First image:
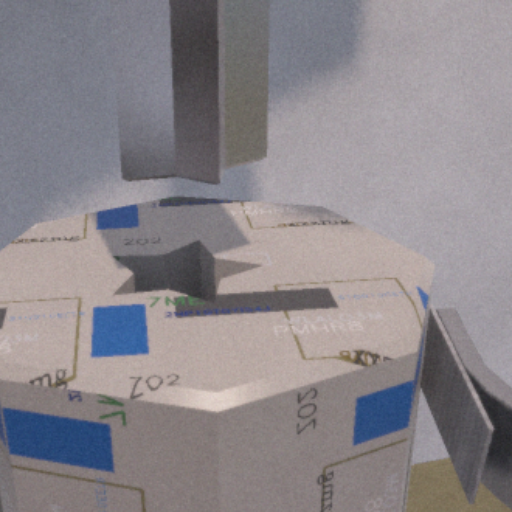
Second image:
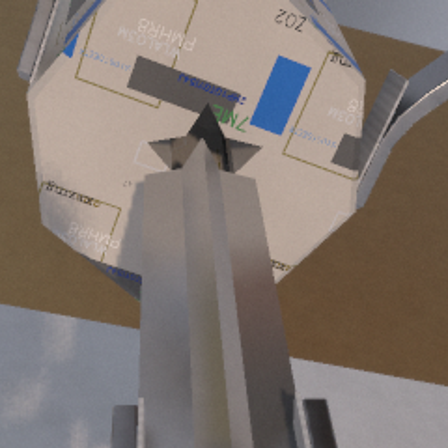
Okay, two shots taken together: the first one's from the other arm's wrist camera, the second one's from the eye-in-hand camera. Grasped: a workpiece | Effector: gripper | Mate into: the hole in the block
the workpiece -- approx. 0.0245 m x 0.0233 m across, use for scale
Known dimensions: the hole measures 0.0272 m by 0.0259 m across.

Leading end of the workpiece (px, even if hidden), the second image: (198, 192)
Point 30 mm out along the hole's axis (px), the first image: (173, 87)
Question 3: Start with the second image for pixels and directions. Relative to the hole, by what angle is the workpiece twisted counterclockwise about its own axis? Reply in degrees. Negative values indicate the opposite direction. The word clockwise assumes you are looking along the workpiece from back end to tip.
0
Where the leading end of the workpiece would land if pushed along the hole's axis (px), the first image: (190, 268)
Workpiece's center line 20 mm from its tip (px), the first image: (182, 31)
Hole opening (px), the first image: (180, 270)
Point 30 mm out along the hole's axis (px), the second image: (208, 216)
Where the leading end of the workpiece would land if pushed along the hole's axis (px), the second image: (196, 161)
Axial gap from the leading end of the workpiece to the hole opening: 17.9 mm
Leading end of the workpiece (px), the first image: (186, 165)
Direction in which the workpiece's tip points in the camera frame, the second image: [-0.01, -0.60, 0.80]
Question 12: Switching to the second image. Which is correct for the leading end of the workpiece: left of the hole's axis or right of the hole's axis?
Left
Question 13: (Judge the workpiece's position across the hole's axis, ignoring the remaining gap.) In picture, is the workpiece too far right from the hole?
No
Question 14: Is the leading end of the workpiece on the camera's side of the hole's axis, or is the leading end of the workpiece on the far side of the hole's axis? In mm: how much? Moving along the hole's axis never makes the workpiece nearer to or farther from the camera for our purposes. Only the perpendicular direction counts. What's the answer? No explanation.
Camera's side, 0.4 mm
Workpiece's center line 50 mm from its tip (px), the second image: (207, 302)
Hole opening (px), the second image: (203, 162)
